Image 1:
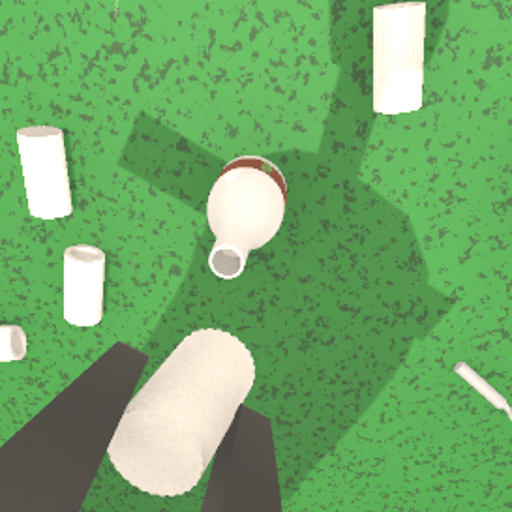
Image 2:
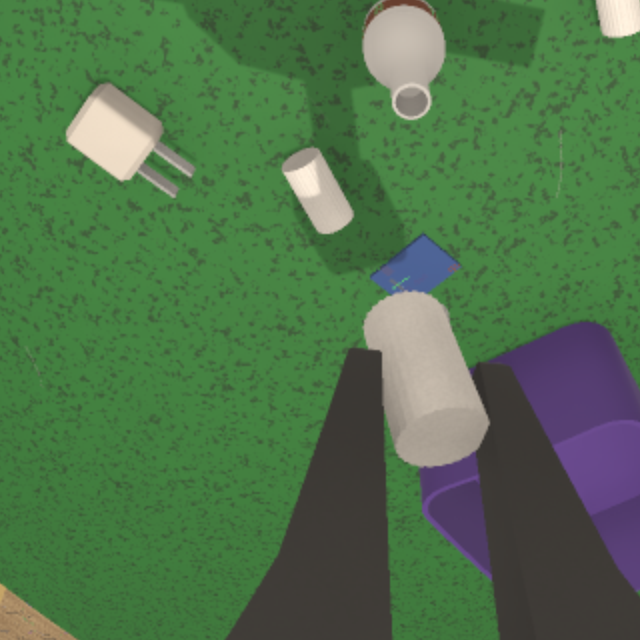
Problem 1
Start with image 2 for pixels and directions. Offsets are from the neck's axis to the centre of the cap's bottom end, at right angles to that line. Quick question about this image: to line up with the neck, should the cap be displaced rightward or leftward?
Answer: It should be displaced rightward.
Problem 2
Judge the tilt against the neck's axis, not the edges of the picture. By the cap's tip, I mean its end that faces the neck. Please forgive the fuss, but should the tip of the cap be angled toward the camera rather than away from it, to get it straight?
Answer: No
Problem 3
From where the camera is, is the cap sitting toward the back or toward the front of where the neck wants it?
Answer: back
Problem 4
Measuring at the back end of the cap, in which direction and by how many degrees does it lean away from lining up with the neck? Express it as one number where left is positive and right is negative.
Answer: -10°
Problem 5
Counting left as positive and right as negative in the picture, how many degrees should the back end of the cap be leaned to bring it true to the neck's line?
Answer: 10°
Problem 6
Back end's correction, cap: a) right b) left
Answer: b
